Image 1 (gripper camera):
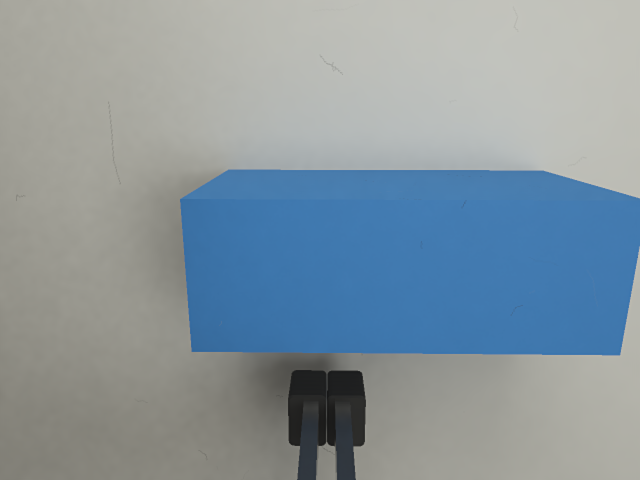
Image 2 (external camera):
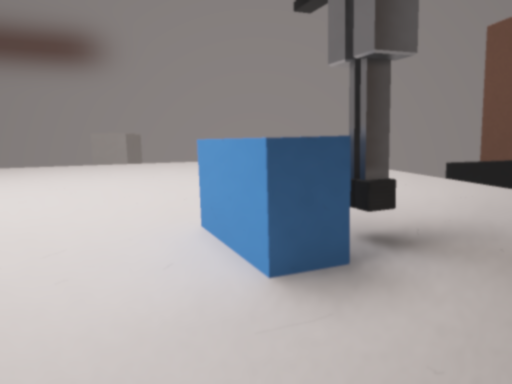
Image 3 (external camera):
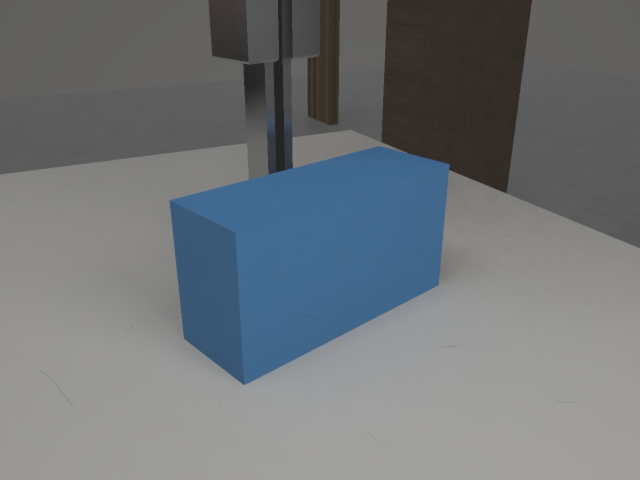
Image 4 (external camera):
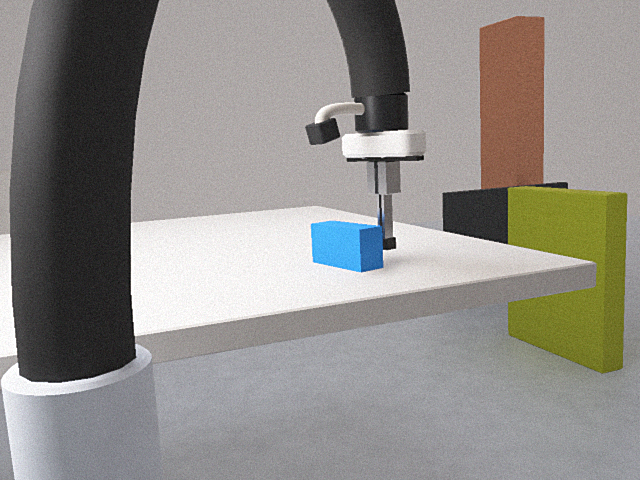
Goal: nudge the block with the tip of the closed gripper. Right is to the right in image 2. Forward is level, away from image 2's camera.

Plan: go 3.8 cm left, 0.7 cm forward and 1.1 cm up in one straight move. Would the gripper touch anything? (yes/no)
yes
